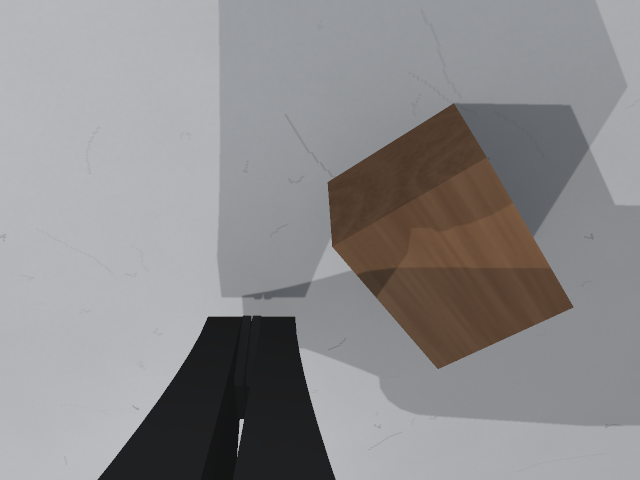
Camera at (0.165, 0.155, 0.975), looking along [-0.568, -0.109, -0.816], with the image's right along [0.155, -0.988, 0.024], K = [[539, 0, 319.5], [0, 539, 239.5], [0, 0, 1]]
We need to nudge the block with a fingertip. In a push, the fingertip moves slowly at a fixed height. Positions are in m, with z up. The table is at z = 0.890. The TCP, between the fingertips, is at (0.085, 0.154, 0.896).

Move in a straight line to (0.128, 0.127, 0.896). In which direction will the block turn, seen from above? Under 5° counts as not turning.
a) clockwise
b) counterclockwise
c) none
a
